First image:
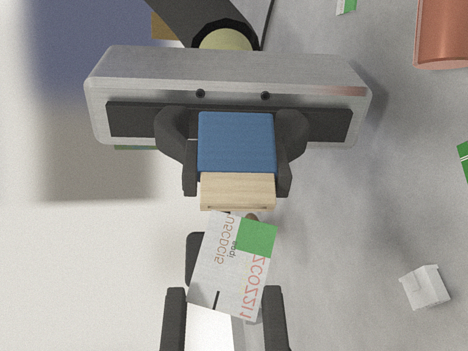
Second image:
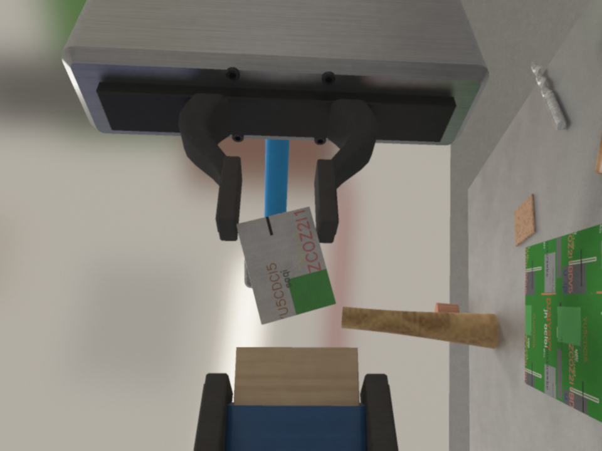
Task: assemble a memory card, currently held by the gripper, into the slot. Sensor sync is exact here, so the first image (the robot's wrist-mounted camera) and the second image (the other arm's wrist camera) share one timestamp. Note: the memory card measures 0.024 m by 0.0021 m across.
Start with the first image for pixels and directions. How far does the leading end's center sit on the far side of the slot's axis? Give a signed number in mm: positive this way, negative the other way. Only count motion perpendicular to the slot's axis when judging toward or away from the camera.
-17.8
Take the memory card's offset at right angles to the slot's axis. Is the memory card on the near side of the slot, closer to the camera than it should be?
Yes
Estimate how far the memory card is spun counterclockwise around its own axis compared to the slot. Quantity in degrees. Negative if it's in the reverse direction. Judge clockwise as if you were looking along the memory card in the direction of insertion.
6.7
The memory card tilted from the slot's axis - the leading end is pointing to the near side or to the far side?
Near side
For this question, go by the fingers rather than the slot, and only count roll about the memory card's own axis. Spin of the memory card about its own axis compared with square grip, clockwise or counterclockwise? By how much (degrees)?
Counterclockwise, 5.2 degrees
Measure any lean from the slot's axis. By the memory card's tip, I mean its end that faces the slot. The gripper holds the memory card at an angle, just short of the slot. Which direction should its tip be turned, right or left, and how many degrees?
Left, 16.5 degrees
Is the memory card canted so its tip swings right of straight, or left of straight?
Right
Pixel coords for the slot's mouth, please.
(237, 207)
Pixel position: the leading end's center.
(244, 218)
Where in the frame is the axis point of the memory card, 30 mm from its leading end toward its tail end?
(221, 305)
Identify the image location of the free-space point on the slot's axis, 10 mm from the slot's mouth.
(238, 230)
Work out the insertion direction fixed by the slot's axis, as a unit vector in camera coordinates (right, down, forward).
[-0.02, -0.90, 0.44]
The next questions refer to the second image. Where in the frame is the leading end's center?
(299, 314)
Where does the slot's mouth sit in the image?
(296, 347)
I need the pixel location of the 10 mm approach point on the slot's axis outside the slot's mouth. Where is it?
(297, 309)
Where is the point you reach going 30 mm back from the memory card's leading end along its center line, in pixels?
(274, 221)
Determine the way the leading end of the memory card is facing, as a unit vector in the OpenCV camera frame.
[0.26, 0.96, -0.11]
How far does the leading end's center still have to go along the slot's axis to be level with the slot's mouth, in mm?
10.7 mm
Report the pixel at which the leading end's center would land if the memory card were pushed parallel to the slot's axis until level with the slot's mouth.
(298, 350)
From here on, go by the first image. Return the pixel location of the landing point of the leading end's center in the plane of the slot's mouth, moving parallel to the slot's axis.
(243, 190)
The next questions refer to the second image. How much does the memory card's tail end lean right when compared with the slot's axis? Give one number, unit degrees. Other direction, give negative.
-15.4
